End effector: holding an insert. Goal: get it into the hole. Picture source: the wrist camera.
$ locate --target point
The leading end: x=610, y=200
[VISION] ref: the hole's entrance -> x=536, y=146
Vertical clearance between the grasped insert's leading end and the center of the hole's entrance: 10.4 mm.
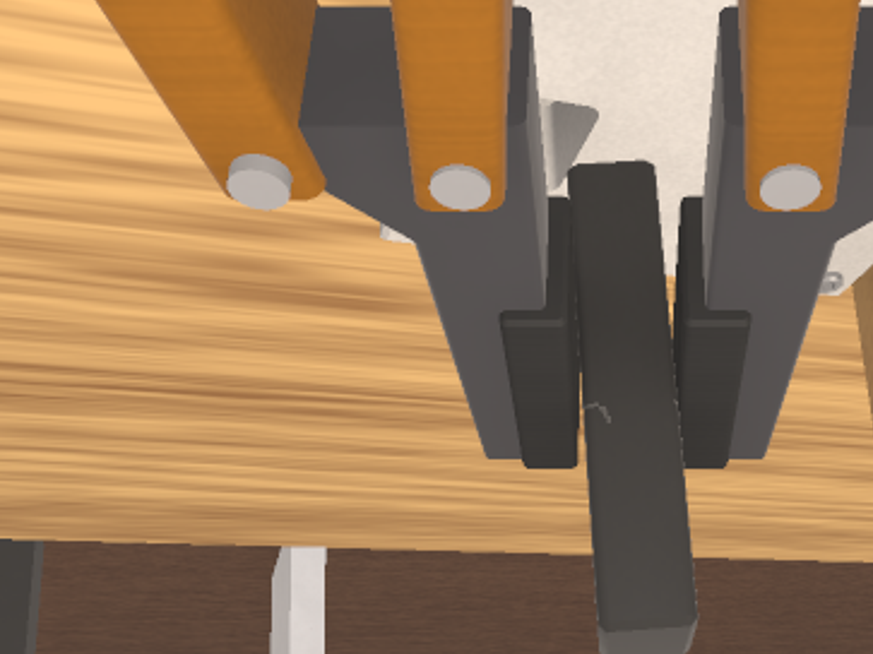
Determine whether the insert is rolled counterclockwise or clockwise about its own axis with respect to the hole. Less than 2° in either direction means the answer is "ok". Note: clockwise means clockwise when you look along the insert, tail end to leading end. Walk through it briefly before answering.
Across its leading end, its midline runs from x=576, y=202 to x=645, y=198
Matched to the hole, that would run from x=577, y=195 to x=643, y=205
So it's rolled about 21° counterclockwise
Answer: counterclockwise

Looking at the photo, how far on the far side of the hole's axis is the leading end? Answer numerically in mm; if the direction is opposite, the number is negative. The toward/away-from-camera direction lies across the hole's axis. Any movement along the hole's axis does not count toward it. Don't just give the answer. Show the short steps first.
Leading end at x=610, y=200, hole at x=536, y=146
Gap along the axis ≈ 10.4 mm
Pushed straight in, it lands at x=604, y=123
Its miss has a component of 18.7 px toward the camera
Scale that way ≈ 5.05 px/mm
Offset = 18.7 / 5.05 = 3.7 mm
Answer: -3.7

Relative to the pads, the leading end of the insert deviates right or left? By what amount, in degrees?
4° left

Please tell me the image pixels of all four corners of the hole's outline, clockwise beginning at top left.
x=513, y=93, x=603, y=108, x=556, y=193, x=473, y=181

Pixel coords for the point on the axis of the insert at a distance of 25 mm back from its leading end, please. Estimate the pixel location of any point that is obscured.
x=627, y=400

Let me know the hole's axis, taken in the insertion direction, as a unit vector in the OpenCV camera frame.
[-0.07, -0.94, 0.32]

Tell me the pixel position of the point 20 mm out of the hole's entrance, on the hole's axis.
x=544, y=294

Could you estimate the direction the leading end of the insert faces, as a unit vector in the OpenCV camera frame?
[-0.07, -0.94, 0.32]

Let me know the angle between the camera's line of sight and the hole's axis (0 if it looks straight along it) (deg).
55
